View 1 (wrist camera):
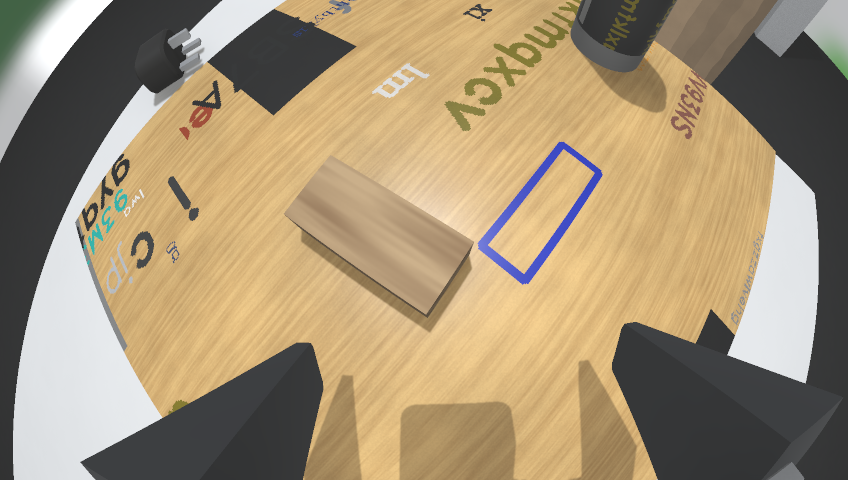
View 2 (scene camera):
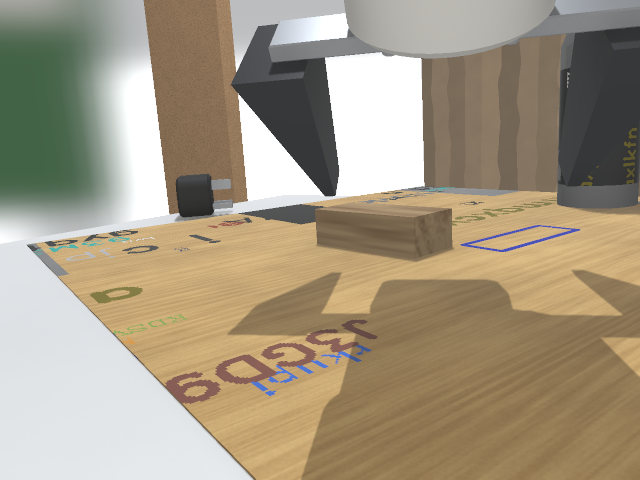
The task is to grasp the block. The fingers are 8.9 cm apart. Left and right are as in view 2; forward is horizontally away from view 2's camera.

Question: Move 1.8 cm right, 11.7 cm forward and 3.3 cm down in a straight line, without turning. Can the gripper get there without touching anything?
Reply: No.
